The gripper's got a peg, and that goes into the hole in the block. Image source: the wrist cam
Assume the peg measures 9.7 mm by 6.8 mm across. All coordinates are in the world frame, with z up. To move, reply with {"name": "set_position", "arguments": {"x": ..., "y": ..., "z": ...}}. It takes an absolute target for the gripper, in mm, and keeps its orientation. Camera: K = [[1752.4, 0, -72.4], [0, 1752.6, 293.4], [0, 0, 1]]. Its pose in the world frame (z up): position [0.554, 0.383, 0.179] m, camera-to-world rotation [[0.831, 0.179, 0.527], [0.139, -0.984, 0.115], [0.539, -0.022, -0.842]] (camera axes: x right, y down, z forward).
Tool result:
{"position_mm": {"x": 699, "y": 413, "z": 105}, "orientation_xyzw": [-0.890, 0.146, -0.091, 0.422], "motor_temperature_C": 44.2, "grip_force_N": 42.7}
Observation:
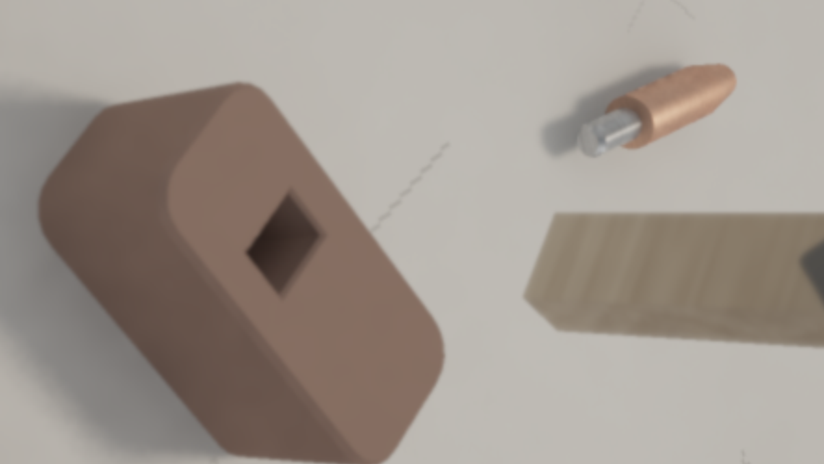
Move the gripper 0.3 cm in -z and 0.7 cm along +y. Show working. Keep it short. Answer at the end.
Now at {"x": 699, "y": 413, "z": 105}
Move by {"x": 0, "y": 7, "z": -3}
x: 699 + 0 = 699
y: 413 + 7 = 420
z: 105 - 3 = 102
Answer: {"name": "set_position", "arguments": {"x": 699, "y": 420, "z": 102}}
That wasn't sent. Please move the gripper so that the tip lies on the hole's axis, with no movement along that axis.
{"name": "set_position", "arguments": {"x": 704, "y": 419, "z": 105}}
